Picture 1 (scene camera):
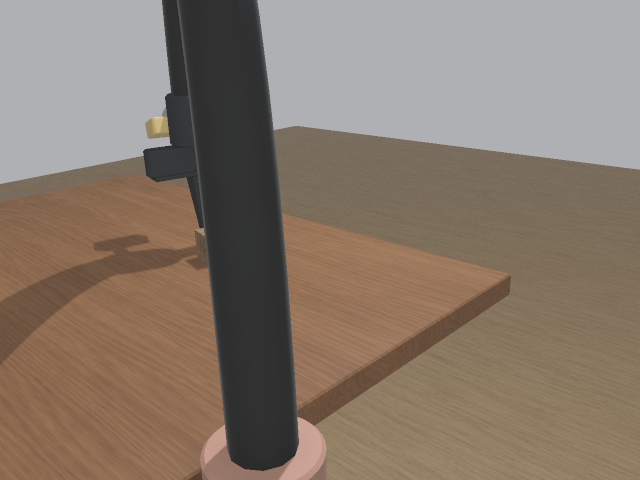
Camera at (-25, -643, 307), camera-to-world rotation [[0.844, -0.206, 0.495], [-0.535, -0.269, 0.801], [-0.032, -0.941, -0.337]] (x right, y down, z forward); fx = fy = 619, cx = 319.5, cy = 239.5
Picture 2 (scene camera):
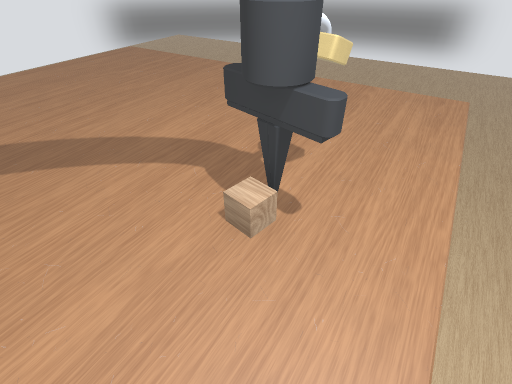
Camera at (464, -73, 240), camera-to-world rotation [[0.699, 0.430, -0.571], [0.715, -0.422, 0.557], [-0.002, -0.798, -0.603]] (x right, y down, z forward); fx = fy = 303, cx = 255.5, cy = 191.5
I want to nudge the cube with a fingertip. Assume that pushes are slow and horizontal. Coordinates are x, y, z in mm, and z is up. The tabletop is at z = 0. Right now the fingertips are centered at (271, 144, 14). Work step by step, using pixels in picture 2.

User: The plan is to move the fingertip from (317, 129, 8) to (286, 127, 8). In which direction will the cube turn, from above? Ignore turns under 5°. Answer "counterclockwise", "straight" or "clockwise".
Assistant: Center of mass: (250, 206)
Path: (293, 225) to (271, 212)
Looking along the push, its line passes 19 mm right of the center of mass.
Pushing on the right turns it counterclockwise.
Answer: counterclockwise
